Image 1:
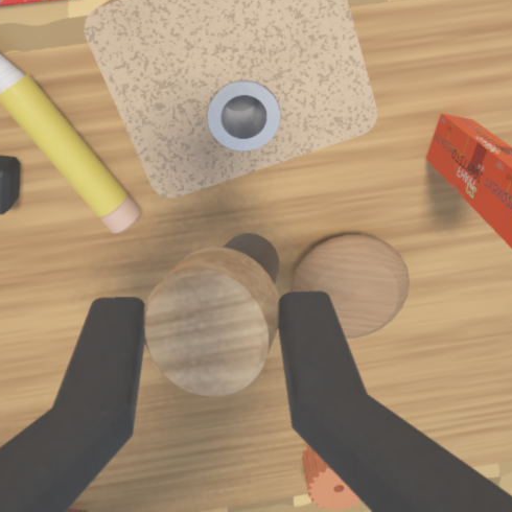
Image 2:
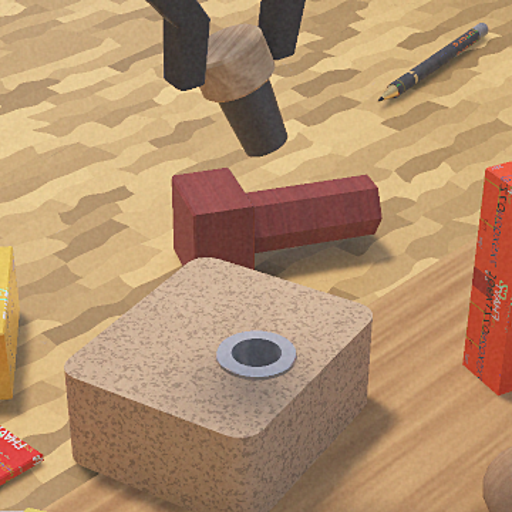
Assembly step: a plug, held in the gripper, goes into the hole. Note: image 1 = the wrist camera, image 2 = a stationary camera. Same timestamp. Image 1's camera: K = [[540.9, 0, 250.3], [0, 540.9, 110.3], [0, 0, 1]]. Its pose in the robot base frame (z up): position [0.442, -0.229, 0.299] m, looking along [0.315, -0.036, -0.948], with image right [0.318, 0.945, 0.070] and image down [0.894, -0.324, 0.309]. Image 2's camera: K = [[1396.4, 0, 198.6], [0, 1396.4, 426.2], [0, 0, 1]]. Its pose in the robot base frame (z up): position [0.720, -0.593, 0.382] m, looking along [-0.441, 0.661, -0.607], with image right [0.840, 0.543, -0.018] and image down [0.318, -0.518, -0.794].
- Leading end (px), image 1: x=250, y=262
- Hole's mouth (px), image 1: x=244, y=117
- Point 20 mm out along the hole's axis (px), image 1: x=247, y=135
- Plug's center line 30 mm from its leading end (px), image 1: x=212, y=320
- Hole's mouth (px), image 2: x=256, y=352
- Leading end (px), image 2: x=266, y=143
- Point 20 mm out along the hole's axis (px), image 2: x=256, y=304
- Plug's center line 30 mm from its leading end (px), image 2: x=230, y=60
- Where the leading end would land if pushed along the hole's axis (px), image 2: x=263, y=365
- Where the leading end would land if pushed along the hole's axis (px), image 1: x=235, y=136
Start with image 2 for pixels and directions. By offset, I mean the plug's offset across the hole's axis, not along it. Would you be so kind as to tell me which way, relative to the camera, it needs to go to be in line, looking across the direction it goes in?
Away from the camera
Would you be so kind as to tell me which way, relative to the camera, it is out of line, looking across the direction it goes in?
Toward the camera
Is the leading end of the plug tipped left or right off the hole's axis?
Right
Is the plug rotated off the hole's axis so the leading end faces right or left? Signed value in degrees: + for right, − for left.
22
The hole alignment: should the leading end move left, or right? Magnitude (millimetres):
Left, 2.6 mm
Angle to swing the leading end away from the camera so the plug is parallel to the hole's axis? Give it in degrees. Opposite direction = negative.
-3
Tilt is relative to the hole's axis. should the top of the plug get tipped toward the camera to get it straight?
no
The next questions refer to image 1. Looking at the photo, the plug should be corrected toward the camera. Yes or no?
Yes
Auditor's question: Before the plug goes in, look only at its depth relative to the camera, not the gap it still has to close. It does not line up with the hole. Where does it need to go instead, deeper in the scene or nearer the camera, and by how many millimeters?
Nearer the camera, 7.5 mm
